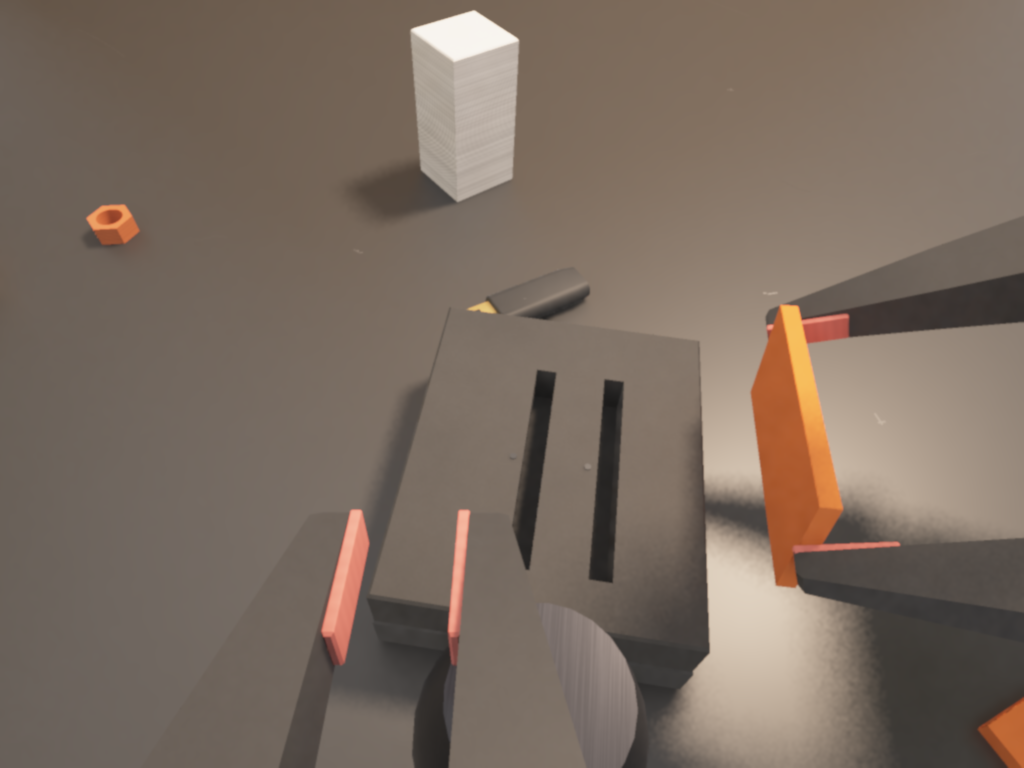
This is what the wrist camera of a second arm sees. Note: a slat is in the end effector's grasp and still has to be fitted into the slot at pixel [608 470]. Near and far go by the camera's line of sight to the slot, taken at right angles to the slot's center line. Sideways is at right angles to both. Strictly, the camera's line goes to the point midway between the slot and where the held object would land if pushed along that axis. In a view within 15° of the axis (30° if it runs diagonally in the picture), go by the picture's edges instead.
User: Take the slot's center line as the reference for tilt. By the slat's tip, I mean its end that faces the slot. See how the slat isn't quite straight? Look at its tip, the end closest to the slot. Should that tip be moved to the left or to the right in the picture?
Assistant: Left
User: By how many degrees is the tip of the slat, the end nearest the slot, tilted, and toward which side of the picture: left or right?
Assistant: 6° to the right
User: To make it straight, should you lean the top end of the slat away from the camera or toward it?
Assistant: toward
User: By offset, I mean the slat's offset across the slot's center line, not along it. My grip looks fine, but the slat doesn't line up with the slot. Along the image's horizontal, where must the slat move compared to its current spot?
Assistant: To the left of it.
